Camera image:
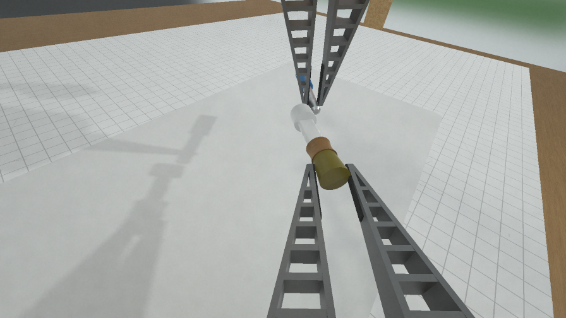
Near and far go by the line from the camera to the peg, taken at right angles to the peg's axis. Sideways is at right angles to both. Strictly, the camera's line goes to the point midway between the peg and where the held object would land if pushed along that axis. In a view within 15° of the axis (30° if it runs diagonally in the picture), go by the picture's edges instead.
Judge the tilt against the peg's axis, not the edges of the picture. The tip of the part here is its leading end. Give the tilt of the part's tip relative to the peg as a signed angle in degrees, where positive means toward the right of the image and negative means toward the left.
-6.3°

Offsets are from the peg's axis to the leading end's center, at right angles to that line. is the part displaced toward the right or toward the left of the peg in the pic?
toward the left

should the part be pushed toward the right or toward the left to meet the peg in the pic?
toward the right
